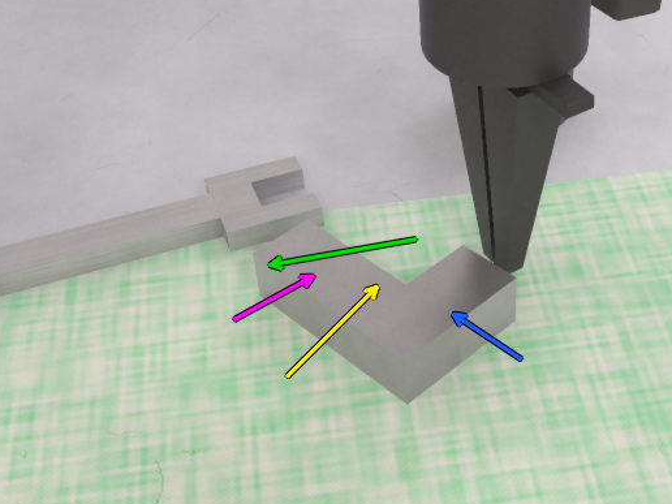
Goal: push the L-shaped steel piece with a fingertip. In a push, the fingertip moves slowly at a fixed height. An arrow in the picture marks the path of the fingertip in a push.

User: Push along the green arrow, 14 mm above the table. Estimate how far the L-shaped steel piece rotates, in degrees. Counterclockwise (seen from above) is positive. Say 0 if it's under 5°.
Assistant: 25
